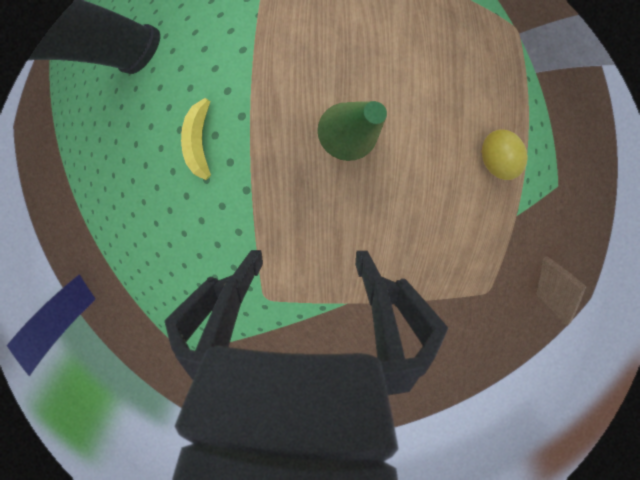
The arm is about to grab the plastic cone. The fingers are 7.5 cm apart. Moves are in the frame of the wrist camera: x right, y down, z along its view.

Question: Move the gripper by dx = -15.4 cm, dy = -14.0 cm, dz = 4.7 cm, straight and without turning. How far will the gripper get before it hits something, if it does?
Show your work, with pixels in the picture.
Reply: Path of the gripper's tip: [308, 257] to [190, 140]
Height above the table: 11.6 cm to 1.8 cm
Nothing is in the way.
Answer: All the way

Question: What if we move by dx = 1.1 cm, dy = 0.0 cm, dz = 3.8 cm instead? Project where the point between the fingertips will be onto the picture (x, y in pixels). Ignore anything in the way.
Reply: [321, 254]

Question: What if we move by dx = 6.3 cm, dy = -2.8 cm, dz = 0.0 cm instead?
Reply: [386, 222]
